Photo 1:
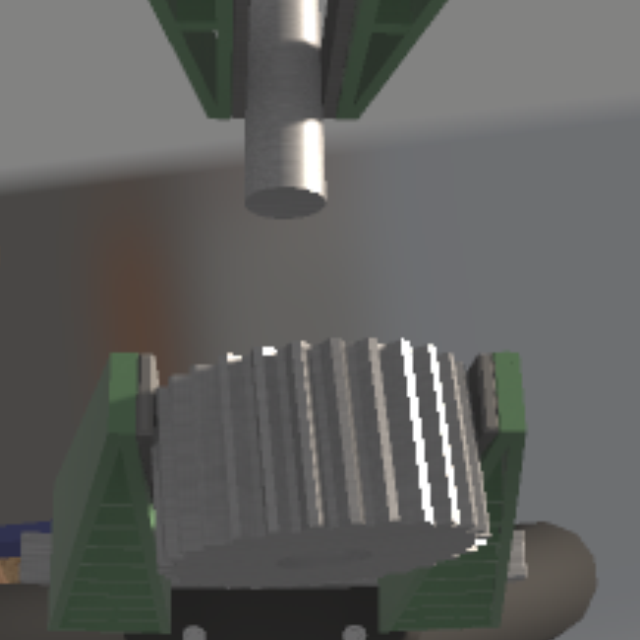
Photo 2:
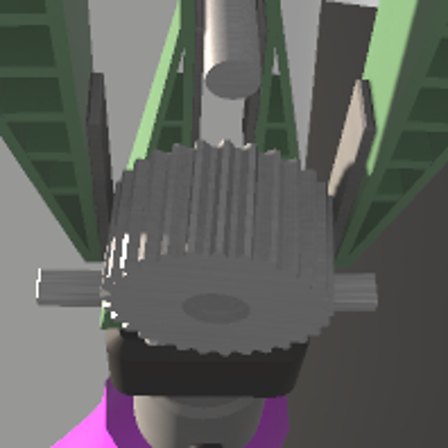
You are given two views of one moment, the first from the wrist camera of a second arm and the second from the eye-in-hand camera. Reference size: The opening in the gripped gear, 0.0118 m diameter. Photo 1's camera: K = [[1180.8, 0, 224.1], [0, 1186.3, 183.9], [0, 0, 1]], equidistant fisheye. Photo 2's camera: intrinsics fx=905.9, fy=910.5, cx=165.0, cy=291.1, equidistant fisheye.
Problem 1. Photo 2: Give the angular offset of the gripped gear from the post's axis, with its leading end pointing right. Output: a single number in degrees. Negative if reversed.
+5
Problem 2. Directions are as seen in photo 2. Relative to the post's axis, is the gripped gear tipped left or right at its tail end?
Left
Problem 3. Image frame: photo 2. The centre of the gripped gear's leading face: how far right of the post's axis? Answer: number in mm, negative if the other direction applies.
-2.7
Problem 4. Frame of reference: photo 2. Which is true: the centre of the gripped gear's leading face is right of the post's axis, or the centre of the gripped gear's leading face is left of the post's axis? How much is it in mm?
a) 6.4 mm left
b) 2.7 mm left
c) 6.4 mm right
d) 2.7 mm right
b
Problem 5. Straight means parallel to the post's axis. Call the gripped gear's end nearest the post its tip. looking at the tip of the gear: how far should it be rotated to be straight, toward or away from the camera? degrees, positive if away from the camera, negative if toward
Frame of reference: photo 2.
+4°
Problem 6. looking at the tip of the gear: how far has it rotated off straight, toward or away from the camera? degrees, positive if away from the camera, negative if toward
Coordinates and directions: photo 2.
-4°
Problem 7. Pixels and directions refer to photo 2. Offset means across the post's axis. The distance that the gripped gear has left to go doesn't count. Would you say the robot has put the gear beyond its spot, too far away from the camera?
Yes
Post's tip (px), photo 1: [285, 203]
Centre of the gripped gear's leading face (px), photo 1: [308, 396]
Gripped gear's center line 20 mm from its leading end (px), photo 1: [323, 551]
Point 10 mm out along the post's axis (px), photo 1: [286, 272]
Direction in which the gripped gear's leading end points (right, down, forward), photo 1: [-0.07, -0.87, 0.48]
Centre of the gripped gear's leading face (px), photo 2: [223, 205]
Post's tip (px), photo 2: [233, 80]
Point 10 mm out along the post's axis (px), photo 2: [235, 117]
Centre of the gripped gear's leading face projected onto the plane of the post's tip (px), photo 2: [220, 93]
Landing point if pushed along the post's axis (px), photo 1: [304, 191]
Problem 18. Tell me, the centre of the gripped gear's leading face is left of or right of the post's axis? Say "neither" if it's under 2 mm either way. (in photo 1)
Right
